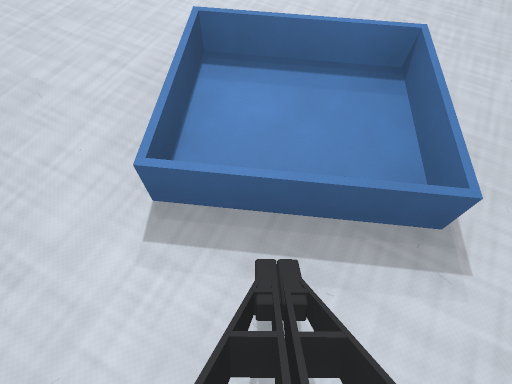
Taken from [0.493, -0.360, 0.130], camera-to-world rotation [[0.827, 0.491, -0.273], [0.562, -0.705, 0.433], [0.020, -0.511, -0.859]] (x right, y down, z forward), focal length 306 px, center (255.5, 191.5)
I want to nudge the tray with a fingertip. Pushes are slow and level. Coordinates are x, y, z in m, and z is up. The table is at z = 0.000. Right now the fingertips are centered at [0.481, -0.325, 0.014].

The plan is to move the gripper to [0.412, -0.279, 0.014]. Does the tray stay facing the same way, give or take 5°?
No.

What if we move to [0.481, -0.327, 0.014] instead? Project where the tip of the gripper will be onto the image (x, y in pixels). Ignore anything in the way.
[273, 270]

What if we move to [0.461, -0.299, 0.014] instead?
[268, 192]
